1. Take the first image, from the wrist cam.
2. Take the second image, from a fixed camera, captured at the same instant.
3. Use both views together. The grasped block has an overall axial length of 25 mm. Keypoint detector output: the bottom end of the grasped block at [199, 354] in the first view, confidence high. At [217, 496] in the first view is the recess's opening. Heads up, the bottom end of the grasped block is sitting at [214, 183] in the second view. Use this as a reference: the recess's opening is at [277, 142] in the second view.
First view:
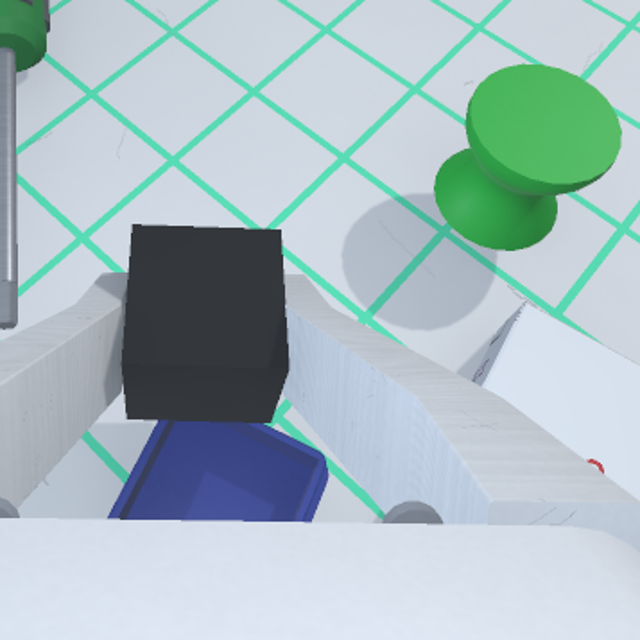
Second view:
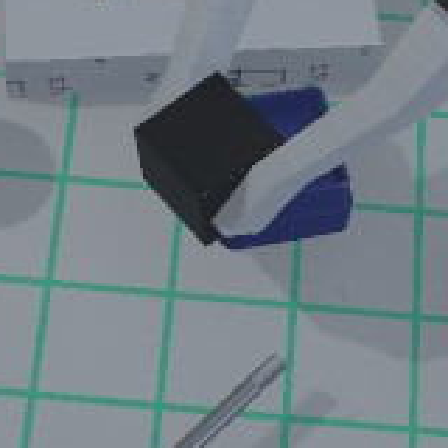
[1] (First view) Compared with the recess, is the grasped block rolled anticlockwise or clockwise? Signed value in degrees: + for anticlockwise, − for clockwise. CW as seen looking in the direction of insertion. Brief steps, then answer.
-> Across its leading end, its midline runs from [131, 352] to [268, 356]
Matched to the recess, that would run from [139, 325] to [262, 384]
So it's rolled about 26° anticlockwise
=> 26
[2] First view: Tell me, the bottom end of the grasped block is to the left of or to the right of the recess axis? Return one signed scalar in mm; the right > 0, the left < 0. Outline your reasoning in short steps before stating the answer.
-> Leading end at [199, 354], recess at [217, 496]
Gap along the axis ≈ 8.3 mm
Pushed straight in, it lands at [199, 368]
Its miss has a component of 16.8 px to the left
Scale that way ≈ 5.07 px/mm
Offset = 16.8 / 5.07 = 3.3 mm
=> -3.3
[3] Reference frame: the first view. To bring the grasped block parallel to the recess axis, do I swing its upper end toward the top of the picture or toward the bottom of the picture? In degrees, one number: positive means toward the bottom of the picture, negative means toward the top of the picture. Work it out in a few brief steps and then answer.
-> Leading end at [199, 354]
20 mm back along its center line: [204, 306]
If it were straight, that would be at [199, 316]
The difference has a component of 10.5 px toward the top of the picture
At about 5.38 px/mm, that's 10.5 / 5.38 = 2.0 mm
Its upper end leans asin(2.0 / 20) = 6° that way, so its leading end points toward the bottom of the picture
=> 6
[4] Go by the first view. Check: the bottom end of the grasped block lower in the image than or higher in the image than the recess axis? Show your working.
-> Leading end at [199, 354], recess at [217, 496]
Gap along the axis ≈ 8.3 mm
Pushed straight in, it lands at [199, 368]
Its miss has a component of 127.8 px toward the top of the picture
Scale that way ≈ 5.13 px/mm
Offset = 127.8 / 5.13 = 24.9 mm
=> Higher
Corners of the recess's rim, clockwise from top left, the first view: [183, 391], [319, 459], [256, 615], [109, 534]
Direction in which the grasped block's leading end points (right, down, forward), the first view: [-0.05, 0.58, 0.81]
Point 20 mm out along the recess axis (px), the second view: [282, 101]
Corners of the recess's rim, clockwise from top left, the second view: [211, 106], [317, 89], [344, 180], [235, 198]
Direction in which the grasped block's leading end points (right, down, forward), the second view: [0.06, 0.50, 0.86]
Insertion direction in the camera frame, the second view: [-0.04, 0.53, 0.85]
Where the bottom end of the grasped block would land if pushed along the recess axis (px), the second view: [213, 199]
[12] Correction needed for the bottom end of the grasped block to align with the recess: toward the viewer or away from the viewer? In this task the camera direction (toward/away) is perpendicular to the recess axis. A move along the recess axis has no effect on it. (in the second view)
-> Away
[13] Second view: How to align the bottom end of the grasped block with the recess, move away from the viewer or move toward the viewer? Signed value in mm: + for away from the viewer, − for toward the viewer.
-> 19.9
